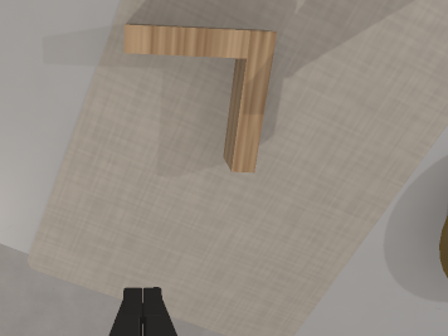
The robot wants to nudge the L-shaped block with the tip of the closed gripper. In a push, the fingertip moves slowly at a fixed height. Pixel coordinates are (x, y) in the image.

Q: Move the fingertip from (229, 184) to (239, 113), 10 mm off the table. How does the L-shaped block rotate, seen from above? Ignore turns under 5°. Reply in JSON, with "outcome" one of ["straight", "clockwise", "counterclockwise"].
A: {"outcome": "counterclockwise"}
